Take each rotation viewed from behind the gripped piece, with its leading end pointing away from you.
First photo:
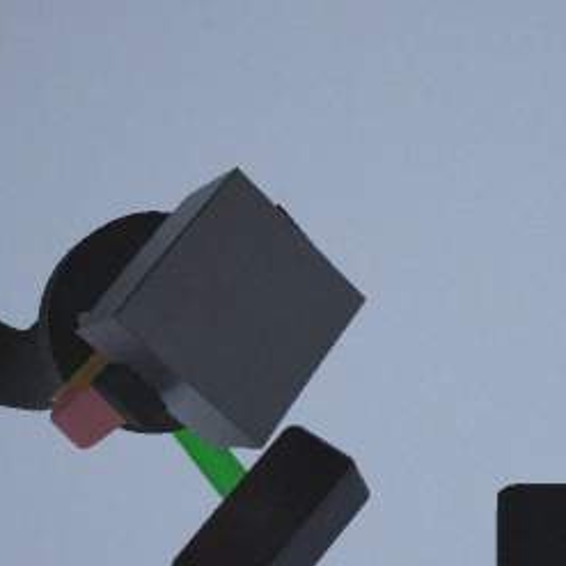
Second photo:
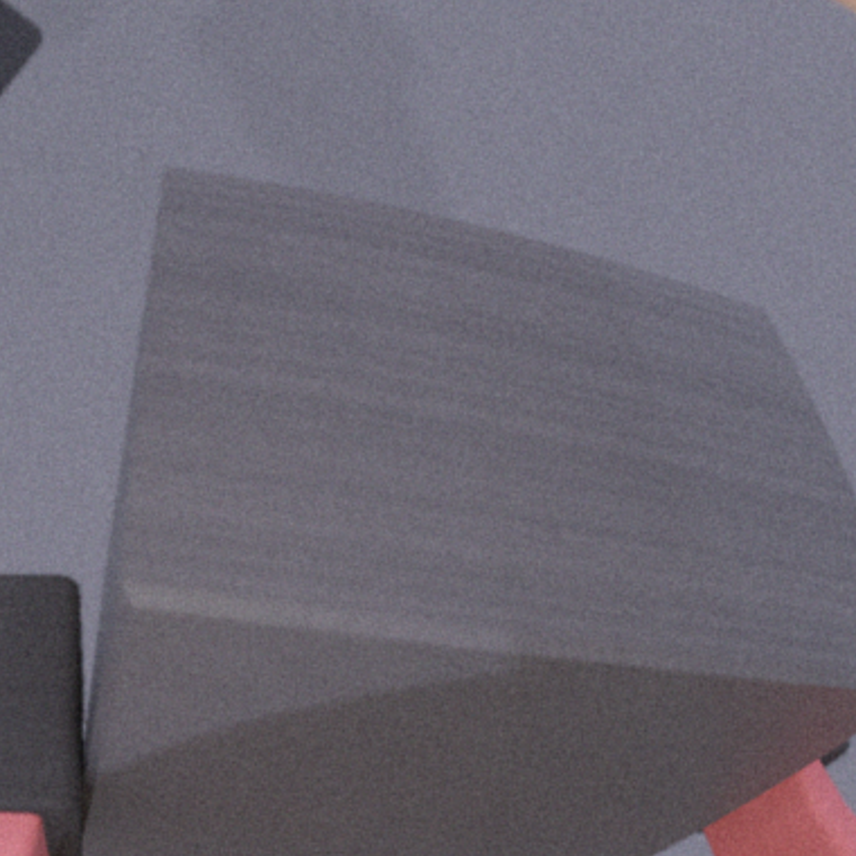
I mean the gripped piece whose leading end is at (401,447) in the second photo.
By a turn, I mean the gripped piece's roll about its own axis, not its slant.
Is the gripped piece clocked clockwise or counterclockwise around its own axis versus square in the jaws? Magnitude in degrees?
Clockwise, 5 degrees
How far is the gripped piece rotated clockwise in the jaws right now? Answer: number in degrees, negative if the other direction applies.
5
